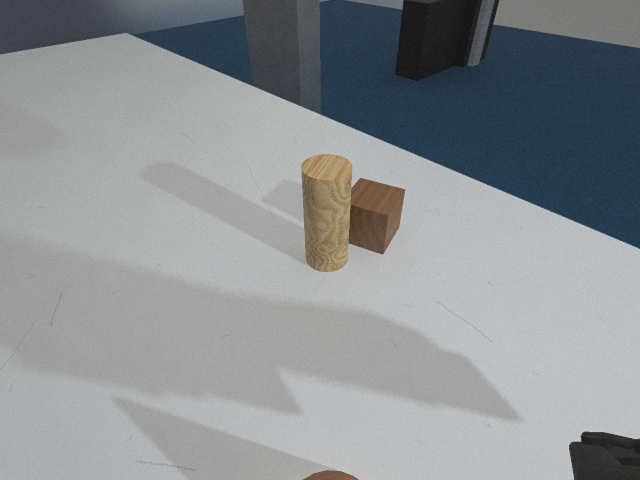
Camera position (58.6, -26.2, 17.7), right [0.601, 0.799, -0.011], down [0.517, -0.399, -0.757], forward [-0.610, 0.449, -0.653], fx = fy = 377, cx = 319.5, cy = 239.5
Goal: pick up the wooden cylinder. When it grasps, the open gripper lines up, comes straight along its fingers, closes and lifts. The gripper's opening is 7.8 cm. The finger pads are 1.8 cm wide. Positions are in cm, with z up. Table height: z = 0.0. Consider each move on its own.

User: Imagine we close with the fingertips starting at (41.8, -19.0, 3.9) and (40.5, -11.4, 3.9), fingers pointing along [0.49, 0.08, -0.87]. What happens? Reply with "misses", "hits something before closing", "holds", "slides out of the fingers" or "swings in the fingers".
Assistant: misses

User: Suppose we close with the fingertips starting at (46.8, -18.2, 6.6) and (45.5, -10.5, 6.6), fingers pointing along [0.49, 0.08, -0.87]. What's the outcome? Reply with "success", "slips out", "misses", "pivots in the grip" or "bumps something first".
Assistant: slips out
